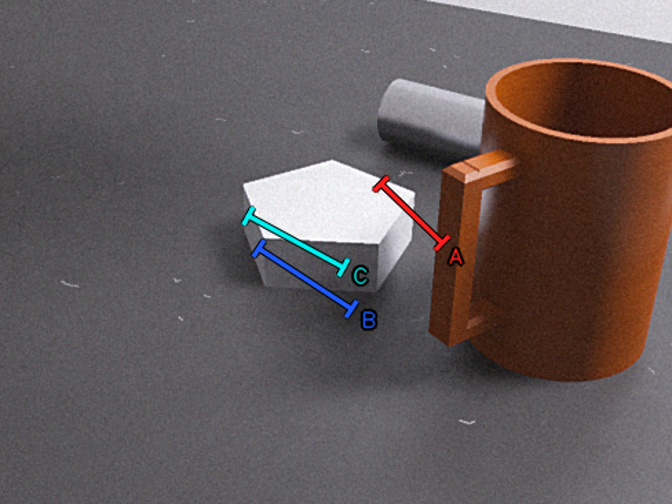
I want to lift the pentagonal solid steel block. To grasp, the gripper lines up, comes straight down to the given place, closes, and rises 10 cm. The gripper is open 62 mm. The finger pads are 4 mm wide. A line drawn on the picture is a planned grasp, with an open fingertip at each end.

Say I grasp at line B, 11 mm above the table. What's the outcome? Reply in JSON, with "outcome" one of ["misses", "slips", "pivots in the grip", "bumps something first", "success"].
{"outcome": "bumps something first"}
